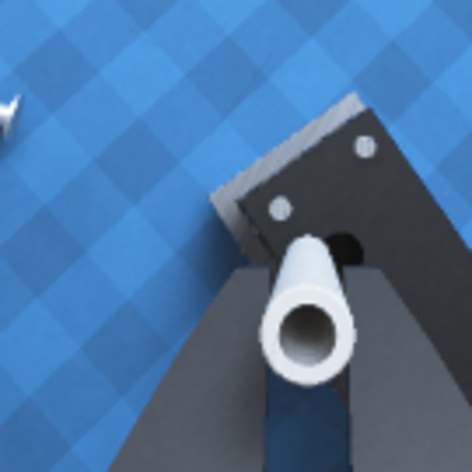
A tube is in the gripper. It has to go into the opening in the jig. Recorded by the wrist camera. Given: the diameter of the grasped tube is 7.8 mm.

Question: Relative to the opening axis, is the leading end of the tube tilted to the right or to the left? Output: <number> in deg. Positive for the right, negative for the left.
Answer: +5
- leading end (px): (307, 259)
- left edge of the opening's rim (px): (318, 256)
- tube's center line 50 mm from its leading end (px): (307, 283)
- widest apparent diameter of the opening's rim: 49 px
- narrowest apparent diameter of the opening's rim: 45 px
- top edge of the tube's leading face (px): (307, 236)
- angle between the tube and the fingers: 56°

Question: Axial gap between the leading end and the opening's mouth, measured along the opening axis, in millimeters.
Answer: Hard to tell when looking along the axis: roughly 0 to 21 mm. A side view would help.
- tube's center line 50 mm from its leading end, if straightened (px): (344, 282)
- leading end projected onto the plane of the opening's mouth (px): (302, 256)
